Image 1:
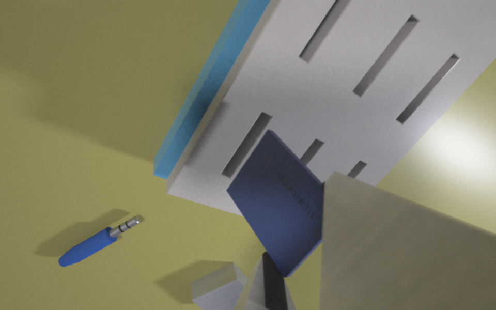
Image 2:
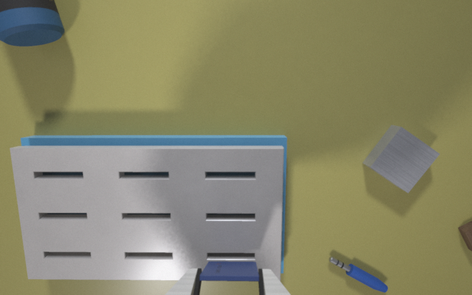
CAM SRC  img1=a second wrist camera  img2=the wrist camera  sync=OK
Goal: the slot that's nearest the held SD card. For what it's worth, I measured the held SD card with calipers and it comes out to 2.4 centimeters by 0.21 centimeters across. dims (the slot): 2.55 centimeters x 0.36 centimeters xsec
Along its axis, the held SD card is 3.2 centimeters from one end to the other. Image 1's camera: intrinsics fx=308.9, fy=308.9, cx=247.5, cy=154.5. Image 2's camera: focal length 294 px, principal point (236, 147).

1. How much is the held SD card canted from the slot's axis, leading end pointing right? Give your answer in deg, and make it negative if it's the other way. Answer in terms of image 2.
2
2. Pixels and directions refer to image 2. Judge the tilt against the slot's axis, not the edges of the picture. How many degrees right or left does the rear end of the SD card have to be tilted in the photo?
2° right.
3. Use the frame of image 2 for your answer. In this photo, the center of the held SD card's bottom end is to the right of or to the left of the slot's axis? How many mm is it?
right, 0.9 mm
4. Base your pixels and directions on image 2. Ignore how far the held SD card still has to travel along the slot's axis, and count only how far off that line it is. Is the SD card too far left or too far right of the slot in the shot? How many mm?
Right, 0.9 mm
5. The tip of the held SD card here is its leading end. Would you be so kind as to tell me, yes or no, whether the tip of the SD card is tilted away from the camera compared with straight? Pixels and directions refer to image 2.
Yes
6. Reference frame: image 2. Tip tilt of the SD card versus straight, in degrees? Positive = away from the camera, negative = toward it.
+21°
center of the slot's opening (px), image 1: (245, 147)
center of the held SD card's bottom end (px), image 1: (248, 161)
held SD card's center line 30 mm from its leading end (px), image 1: (310, 240)
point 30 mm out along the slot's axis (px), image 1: (271, 213)
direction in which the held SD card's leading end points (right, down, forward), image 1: [-0.51, -0.63, 0.59]
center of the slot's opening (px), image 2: (230, 256)
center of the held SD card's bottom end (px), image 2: (232, 263)
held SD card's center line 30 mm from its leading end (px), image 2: (229, 277)
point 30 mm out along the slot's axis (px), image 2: (228, 293)
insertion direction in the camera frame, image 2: [0.02, -0.17, 0.98]
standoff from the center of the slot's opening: 6.8 mm
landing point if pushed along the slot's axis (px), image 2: (232, 256)
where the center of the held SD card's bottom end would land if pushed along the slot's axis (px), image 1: (243, 149)
